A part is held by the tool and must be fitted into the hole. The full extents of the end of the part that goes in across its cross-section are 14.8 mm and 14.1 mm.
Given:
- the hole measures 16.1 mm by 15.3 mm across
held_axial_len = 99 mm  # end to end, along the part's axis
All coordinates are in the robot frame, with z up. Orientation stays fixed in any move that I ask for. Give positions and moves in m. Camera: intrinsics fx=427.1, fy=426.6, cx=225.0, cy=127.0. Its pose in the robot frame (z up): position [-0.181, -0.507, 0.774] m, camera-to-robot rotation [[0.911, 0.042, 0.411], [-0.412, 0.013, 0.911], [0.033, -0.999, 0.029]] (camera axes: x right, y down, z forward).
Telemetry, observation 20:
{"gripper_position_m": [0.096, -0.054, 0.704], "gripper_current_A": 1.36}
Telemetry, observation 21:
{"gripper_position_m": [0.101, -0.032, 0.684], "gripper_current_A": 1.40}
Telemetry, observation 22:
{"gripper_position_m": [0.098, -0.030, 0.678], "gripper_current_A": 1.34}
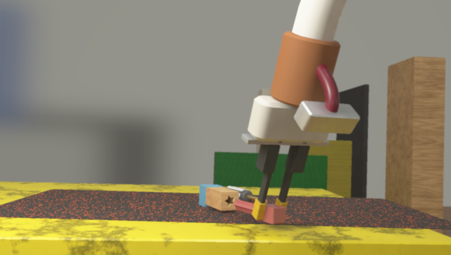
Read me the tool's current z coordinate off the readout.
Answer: 0.678
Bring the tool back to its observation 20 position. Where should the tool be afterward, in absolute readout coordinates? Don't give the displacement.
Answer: [0.096, -0.054, 0.704]
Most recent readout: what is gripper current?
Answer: 1.34 A
